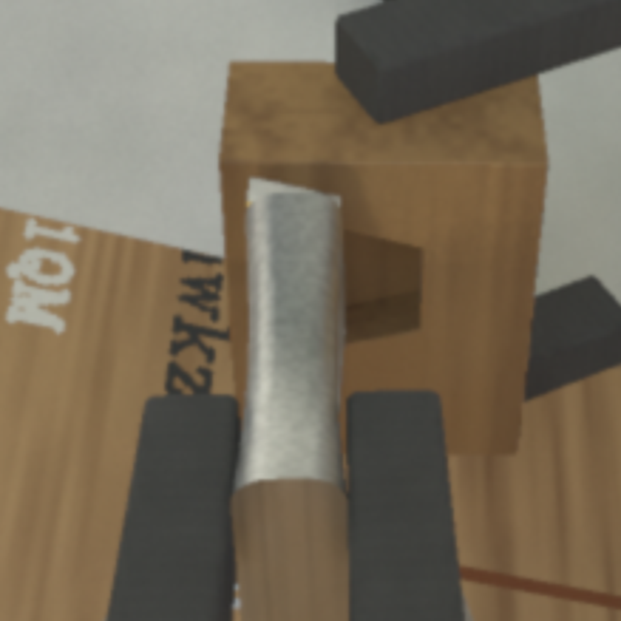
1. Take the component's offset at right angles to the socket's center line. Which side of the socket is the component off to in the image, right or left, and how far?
Left, 7.7 mm
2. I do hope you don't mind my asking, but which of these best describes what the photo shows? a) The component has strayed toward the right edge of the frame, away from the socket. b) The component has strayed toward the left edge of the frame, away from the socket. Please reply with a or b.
b
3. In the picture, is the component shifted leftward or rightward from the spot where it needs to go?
It's shifted leftward.
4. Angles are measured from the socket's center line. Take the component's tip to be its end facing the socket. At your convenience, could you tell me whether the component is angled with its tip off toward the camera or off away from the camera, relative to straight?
Away
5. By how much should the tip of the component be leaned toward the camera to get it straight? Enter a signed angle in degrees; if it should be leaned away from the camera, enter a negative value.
2°
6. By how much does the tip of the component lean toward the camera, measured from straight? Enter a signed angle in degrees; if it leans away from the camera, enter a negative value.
-2°
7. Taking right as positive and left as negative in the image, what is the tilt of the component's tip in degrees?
-2°
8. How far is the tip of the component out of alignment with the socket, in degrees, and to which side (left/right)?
2 degrees, left
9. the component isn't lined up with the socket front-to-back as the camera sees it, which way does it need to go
back, away from the camera
